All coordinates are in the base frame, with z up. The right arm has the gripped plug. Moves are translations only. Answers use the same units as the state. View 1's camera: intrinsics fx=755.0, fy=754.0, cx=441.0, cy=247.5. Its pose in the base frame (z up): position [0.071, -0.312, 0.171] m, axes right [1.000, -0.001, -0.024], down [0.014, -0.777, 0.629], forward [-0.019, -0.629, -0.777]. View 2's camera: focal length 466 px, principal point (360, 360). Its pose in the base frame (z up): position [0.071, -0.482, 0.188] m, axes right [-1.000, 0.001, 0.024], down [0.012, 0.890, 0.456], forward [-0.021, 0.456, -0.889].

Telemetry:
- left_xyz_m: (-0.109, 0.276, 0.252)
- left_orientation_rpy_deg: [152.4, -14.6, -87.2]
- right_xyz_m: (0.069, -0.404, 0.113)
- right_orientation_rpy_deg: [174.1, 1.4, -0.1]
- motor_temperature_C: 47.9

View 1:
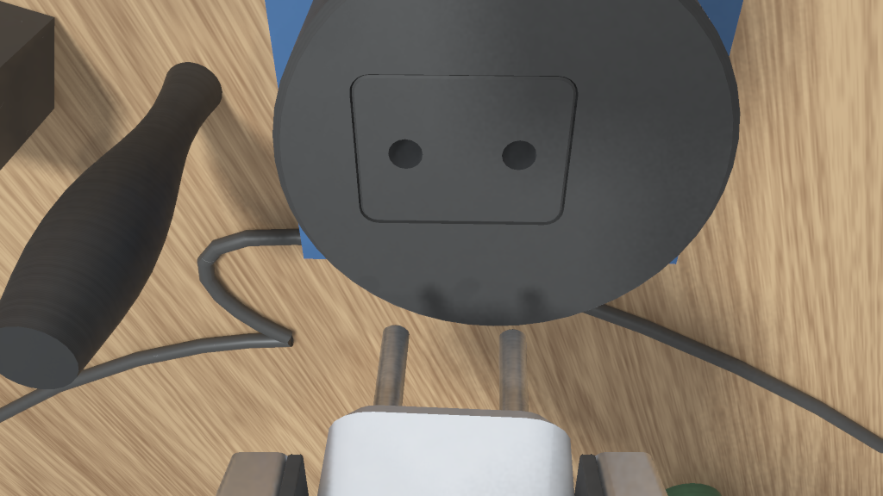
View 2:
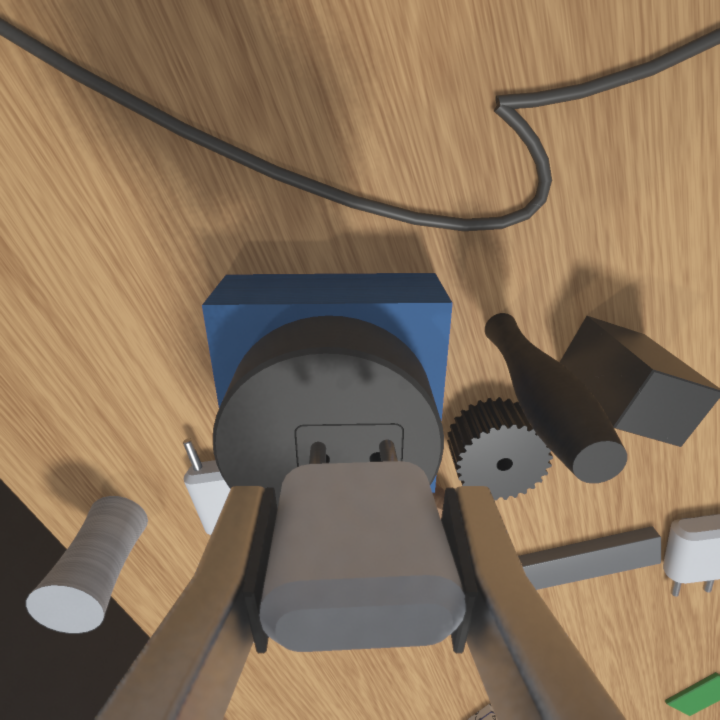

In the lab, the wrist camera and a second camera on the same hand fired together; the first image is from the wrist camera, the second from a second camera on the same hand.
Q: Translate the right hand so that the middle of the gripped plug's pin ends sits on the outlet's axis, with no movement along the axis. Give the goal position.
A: (0.070, -0.383, 0.113)

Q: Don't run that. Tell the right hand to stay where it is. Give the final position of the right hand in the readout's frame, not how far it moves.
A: (0.069, -0.404, 0.113)
